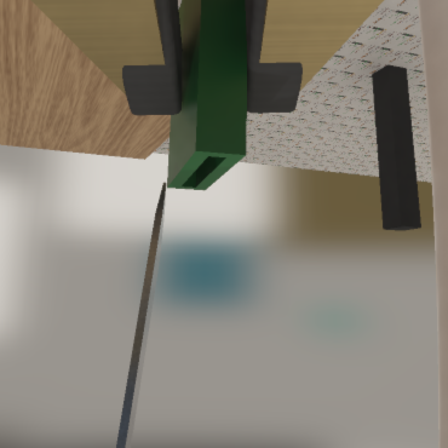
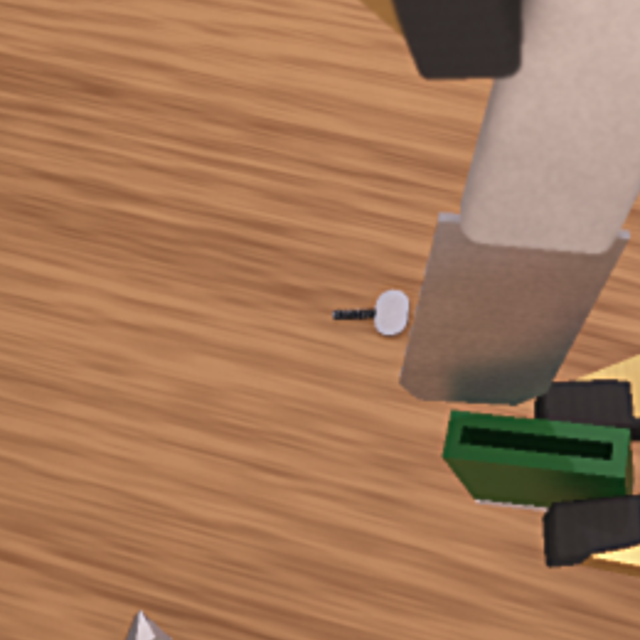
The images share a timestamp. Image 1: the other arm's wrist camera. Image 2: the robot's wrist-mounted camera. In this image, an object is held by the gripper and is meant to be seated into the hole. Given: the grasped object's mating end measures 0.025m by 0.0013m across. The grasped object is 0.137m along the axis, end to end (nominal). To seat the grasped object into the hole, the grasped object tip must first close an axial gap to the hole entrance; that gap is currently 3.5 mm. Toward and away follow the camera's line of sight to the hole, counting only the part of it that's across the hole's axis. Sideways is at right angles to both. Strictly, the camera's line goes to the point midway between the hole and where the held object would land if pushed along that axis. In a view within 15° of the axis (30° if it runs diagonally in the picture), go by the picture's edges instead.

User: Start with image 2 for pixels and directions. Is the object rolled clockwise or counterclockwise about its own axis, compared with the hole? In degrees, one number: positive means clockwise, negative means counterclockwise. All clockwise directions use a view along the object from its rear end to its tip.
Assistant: -7.7
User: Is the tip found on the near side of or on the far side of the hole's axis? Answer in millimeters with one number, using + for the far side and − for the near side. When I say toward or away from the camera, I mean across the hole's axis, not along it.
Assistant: 11.4
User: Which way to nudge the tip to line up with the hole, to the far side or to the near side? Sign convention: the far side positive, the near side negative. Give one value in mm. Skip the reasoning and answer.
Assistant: -11.4
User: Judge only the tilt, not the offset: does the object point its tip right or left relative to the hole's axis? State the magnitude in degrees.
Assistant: 16.5° left
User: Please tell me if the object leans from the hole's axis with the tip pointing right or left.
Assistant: left
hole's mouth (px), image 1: (201, 173)
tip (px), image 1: (163, 201)
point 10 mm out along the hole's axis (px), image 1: (199, 228)
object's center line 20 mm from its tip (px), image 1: (147, 301)
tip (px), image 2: (467, 401)
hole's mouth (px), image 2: (536, 443)
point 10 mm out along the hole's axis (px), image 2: (530, 429)
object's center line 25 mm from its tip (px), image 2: (489, 345)
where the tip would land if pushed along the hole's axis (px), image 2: (470, 406)
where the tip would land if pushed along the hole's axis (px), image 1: (164, 184)
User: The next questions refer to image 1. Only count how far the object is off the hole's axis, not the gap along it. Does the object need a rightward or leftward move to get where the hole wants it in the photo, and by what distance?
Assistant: Rightward, 7.0 mm
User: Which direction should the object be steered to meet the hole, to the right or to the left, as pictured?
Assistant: It should be steered to the right.
